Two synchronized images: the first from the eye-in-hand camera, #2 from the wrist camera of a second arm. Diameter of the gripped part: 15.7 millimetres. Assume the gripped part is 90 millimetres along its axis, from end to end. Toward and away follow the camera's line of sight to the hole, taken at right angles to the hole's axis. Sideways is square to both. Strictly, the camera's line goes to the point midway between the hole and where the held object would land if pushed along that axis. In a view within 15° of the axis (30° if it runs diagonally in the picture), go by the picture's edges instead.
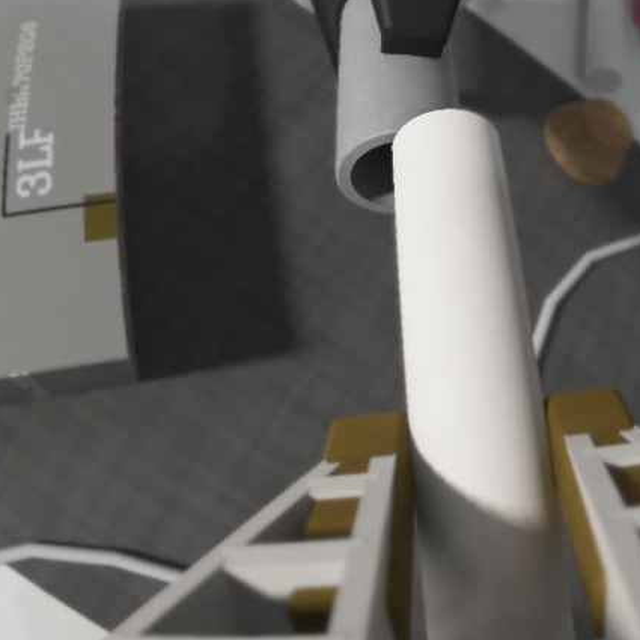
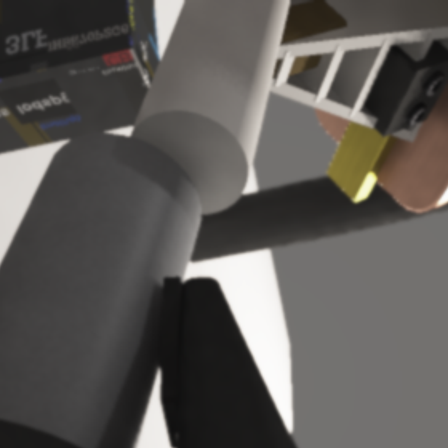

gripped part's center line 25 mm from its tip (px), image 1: (462, 293)
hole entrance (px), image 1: (402, 176)
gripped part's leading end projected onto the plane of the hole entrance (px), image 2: (185, 172)
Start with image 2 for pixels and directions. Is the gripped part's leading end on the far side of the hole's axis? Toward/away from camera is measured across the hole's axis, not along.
no
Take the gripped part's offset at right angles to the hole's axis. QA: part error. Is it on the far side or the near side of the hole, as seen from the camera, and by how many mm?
Near side, 8 mm
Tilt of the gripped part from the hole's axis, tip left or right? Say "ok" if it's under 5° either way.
ok
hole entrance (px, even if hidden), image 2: (124, 198)
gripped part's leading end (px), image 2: (187, 166)
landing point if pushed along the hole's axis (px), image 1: (445, 141)
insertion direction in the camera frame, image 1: [-0.10, -0.92, 0.37]
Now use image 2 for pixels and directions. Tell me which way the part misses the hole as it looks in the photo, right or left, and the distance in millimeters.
Right, 6 millimeters
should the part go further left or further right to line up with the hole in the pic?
further left
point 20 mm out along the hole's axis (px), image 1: (409, 284)
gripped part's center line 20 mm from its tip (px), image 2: (215, 76)
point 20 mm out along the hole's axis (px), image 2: (158, 109)
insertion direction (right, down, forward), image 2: [-0.16, 0.81, -0.57]
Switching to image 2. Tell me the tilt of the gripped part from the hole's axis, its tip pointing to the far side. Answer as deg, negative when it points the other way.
0.0
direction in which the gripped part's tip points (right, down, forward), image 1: [-0.10, -0.92, 0.37]
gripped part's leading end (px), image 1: (446, 147)
